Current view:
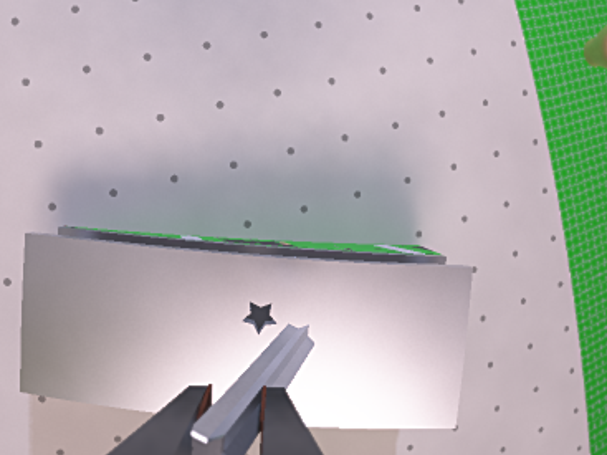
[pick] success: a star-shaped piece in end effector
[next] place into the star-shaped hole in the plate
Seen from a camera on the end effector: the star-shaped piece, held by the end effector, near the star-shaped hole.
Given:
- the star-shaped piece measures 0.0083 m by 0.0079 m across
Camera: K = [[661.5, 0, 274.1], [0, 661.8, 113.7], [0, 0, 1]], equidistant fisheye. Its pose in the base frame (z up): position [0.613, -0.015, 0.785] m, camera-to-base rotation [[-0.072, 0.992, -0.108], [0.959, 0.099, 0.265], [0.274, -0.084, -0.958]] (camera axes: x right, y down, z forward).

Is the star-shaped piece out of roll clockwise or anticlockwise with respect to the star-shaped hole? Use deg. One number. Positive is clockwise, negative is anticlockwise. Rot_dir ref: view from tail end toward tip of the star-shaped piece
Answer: -4
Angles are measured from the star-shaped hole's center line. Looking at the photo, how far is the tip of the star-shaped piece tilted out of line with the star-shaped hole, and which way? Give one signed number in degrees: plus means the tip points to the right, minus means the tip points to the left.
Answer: 11°
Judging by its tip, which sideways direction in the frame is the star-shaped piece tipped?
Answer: Right
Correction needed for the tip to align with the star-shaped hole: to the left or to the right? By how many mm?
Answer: left, 10.4 mm
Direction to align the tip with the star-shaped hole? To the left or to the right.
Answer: left
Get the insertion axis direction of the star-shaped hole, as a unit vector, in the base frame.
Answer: [0.00, 0.28, -0.96]
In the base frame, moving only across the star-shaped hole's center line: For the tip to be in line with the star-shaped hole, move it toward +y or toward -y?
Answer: -y
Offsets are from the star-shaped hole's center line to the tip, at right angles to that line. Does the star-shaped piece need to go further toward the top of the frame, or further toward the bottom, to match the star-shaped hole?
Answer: Further toward the bottom
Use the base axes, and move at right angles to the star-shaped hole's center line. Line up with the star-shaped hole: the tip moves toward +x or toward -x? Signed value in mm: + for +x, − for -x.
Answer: 1.7
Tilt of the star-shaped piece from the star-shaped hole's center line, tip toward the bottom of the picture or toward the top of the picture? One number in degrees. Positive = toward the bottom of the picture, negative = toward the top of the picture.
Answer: 0
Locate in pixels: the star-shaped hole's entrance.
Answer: (259, 317)
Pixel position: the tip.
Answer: (298, 337)
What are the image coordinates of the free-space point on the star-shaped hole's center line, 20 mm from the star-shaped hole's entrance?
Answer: (257, 331)
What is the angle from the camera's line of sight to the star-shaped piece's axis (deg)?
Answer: 16°
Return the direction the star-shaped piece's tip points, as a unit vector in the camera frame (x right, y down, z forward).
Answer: [0.20, 0.11, 0.97]
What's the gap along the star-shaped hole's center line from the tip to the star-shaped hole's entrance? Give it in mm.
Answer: Hard to tell from nearly end-on: probably 14 to 35 mm. A look from the side would help.
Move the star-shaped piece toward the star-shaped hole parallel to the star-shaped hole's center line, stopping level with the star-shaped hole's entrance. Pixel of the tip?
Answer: (295, 313)
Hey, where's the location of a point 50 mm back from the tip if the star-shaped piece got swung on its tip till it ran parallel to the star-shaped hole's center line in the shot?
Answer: (308, 401)
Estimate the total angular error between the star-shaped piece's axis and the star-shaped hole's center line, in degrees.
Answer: 11°
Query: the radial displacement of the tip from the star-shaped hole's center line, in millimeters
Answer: 10.5 mm
